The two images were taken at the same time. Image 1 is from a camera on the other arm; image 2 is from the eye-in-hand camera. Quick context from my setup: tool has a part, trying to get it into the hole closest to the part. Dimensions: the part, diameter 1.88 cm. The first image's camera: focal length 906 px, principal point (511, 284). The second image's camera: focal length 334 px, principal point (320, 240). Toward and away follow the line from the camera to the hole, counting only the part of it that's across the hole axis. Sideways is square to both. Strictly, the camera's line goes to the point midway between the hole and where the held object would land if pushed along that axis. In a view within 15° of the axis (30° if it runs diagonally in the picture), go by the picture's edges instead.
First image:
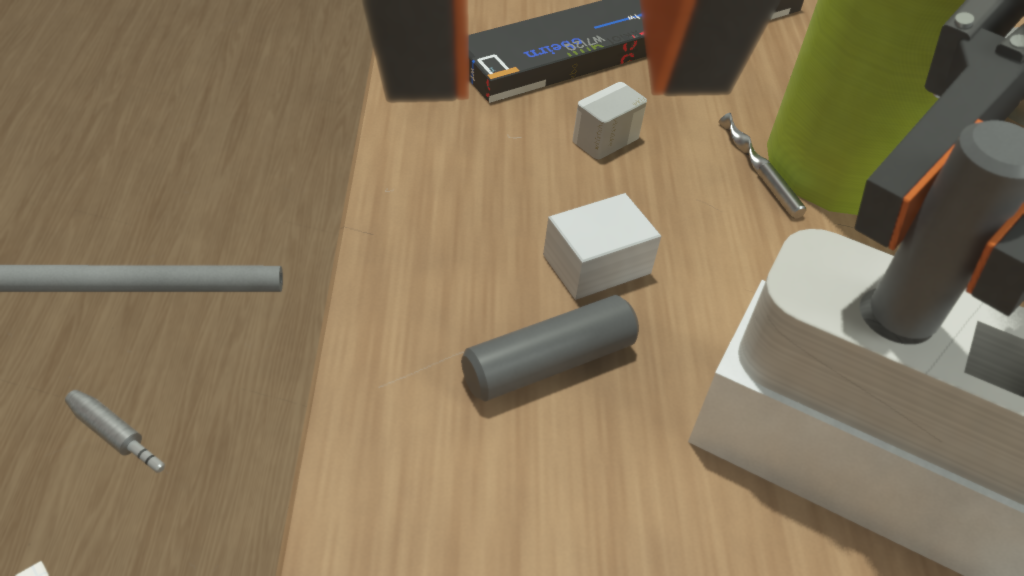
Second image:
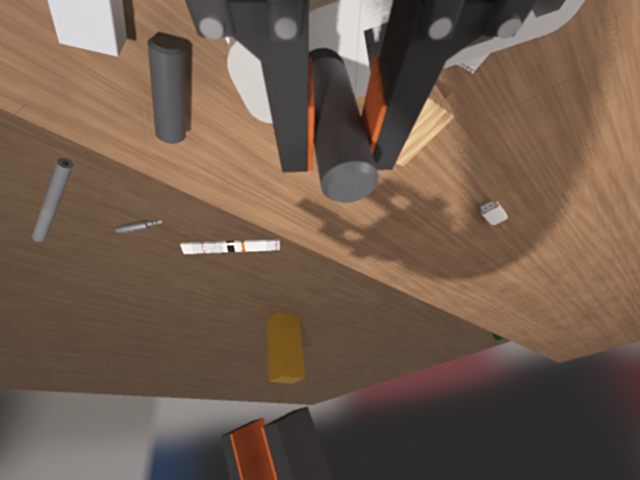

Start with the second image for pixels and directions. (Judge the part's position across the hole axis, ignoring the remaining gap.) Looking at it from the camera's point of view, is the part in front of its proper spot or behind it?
behind
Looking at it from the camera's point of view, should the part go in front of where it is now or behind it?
front
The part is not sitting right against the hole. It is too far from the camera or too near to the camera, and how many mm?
Too far from the camera, by 1.1 mm.
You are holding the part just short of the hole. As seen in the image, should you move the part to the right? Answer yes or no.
No
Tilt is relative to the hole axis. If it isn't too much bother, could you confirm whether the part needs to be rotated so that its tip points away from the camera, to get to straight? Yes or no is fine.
Yes
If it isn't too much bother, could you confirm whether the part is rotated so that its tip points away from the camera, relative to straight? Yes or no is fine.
No
